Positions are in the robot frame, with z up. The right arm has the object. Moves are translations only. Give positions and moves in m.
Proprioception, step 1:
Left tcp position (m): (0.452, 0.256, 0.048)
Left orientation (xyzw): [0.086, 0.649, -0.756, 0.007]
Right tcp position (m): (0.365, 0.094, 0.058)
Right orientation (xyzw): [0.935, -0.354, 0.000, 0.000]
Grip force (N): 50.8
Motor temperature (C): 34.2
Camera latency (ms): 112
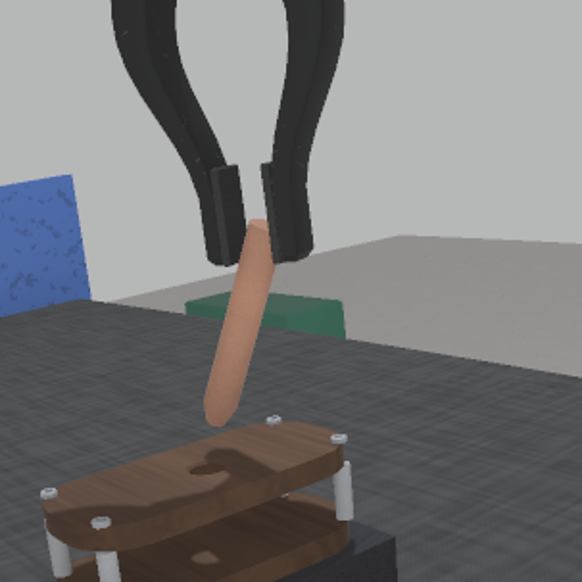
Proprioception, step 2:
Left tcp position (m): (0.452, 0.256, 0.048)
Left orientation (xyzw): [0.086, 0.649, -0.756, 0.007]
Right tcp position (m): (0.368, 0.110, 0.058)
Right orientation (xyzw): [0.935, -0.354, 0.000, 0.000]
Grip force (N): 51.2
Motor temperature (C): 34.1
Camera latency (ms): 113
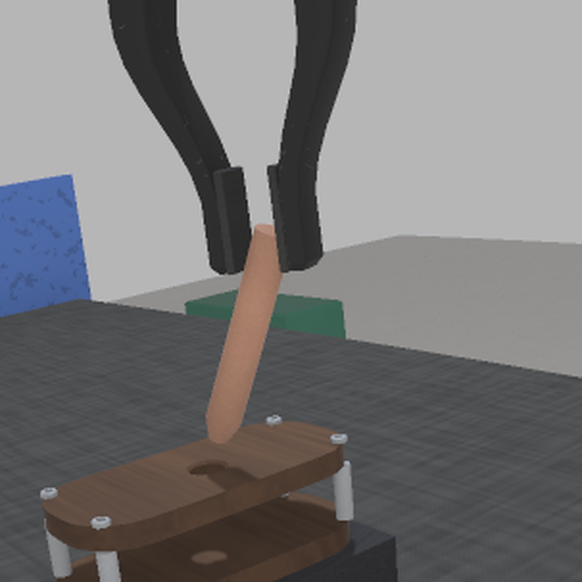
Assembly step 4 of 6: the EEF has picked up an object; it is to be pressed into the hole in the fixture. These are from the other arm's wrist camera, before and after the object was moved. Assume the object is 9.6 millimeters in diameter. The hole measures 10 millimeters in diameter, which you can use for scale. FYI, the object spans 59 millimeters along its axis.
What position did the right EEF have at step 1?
(0.365, 0.094, 0.058)

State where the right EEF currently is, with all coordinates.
(0.368, 0.110, 0.058)
